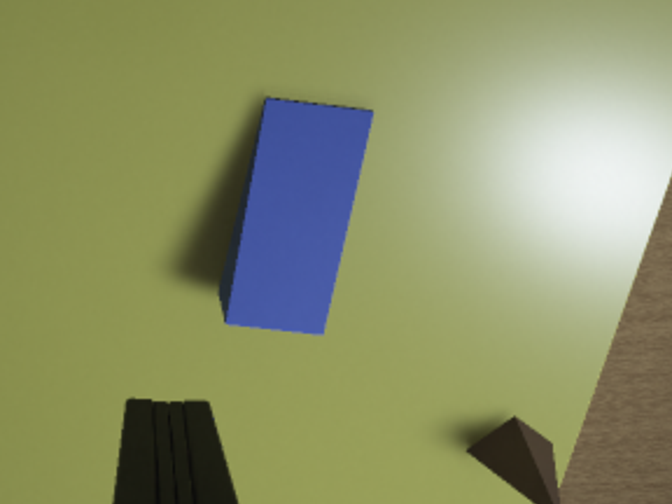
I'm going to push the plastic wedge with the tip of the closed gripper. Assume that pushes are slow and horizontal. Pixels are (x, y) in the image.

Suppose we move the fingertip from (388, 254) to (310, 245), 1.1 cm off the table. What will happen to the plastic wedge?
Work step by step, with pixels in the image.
In the image, it goes mostly left.
The center of mass is at (285, 243).
The push's line passes through the center of mass.
Pushing left, through the center of mass, slides it with almost no turn.
Answer: It slides along with almost no turn.
